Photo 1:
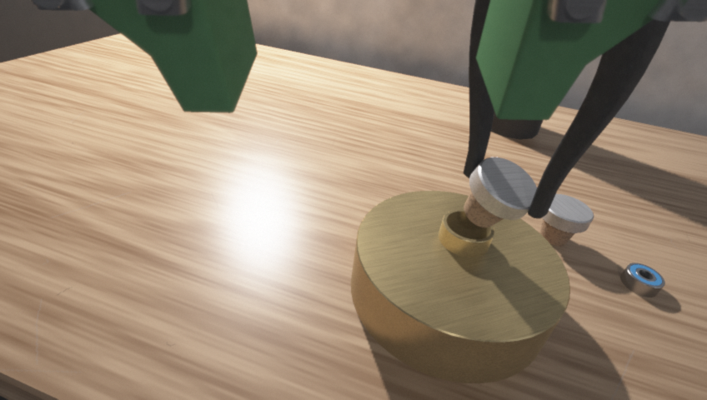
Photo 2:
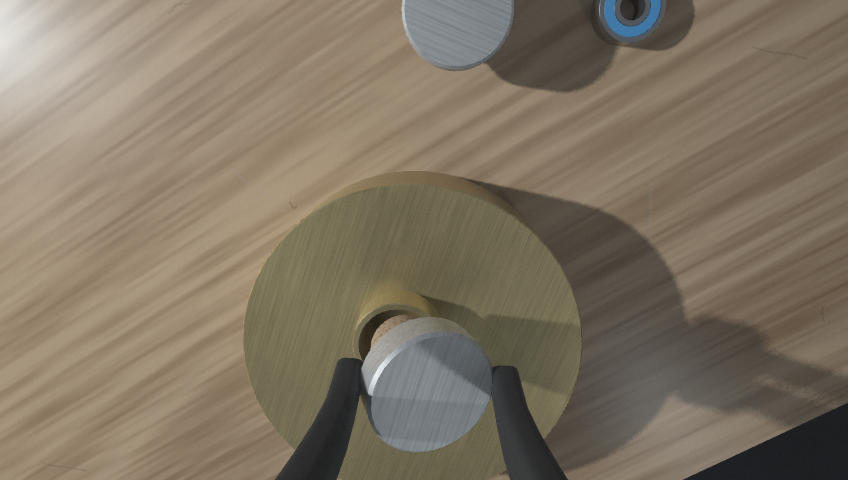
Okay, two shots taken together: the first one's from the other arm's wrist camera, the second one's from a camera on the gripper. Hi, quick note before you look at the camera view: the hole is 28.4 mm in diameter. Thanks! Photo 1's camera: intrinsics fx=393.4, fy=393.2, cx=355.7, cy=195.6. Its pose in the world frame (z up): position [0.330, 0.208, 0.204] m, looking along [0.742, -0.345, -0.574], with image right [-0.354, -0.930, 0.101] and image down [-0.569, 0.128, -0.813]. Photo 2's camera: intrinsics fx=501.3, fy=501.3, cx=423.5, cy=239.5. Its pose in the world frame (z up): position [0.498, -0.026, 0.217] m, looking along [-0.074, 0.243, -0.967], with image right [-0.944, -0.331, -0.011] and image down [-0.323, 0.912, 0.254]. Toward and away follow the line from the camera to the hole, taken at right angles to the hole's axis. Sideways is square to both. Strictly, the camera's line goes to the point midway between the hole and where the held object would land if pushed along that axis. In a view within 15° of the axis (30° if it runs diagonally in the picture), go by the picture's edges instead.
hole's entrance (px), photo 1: (468, 224)
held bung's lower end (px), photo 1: (479, 213)
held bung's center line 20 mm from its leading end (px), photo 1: (497, 194)
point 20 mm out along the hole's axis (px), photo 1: (477, 199)
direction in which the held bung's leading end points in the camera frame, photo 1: [-0.30, 0.59, 0.75]
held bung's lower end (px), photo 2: (401, 343)
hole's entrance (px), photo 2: (397, 346)
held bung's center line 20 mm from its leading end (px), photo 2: (419, 372)
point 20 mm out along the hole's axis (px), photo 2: (393, 374)
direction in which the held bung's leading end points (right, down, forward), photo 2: [-0.32, -0.26, 0.91]
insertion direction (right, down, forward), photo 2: [0.01, -0.25, 0.97]
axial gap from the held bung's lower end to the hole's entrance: 8.3 mm
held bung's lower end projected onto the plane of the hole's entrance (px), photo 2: (402, 333)
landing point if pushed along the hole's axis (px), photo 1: (475, 223)
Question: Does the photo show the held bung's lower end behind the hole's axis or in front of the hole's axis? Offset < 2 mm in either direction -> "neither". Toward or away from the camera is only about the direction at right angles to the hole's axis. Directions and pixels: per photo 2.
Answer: in front
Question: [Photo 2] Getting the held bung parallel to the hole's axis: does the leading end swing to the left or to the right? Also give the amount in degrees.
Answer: 20 degrees right
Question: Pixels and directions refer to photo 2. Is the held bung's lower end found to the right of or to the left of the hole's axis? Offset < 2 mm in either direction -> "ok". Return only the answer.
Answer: ok
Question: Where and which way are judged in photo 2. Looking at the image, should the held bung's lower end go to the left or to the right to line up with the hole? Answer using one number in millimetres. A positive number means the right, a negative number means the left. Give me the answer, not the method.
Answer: -1.1
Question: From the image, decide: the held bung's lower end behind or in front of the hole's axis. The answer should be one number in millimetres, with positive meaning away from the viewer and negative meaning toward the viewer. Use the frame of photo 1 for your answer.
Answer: 3.9
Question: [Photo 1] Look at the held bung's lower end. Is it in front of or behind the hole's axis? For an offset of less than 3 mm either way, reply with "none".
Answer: behind
